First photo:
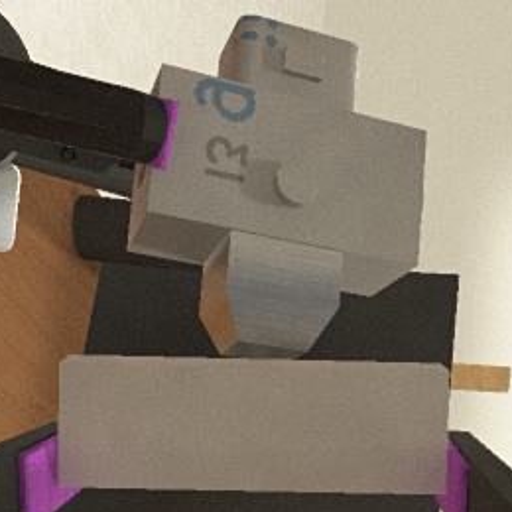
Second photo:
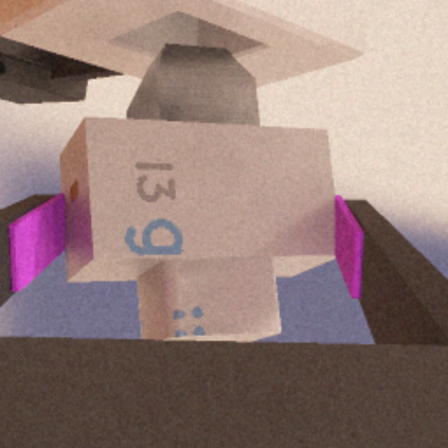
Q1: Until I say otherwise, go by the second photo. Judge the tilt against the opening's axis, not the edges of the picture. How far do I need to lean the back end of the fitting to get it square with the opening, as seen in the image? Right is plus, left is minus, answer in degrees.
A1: -7.7°
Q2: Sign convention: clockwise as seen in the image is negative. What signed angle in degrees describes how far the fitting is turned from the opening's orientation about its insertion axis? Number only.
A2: 19.2
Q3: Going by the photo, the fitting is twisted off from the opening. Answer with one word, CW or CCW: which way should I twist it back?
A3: CW
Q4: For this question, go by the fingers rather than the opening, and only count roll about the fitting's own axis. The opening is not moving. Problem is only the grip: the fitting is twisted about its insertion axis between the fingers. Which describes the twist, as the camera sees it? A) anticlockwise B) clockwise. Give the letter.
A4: B
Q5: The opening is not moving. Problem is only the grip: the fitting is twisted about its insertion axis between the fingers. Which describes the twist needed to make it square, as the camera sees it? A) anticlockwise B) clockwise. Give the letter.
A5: A
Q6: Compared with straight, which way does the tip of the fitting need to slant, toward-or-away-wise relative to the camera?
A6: Toward the camera
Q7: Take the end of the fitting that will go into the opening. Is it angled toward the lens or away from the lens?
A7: Away from the lens
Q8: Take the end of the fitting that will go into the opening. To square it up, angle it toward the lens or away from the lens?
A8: Toward the lens
